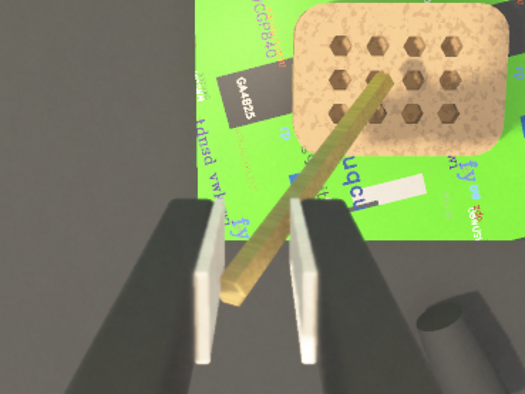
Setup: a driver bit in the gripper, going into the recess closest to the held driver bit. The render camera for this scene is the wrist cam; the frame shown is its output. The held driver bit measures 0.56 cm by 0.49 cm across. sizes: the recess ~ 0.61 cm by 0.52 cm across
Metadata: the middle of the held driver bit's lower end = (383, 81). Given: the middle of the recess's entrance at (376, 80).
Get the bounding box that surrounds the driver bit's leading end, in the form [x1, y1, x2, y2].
[372, 71, 394, 91]
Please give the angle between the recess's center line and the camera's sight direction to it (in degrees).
10°
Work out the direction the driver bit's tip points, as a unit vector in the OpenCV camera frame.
[0.44, -0.49, 0.76]
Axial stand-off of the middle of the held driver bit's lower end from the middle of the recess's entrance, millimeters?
Hard to tell when looking along the axis: about 13 to 31 mm. A look from the side would settle it.
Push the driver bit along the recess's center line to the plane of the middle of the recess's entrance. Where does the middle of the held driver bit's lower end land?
(372, 77)
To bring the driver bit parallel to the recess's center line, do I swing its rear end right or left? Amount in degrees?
right, 26°
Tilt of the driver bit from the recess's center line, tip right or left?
right
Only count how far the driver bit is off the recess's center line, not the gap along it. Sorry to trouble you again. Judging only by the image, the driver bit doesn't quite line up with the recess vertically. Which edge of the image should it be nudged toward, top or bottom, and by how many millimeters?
Bottom, 0.6 mm
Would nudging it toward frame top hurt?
Yes
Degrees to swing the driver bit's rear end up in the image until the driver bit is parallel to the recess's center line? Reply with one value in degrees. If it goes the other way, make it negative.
20
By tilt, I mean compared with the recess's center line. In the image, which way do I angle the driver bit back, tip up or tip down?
Tip down
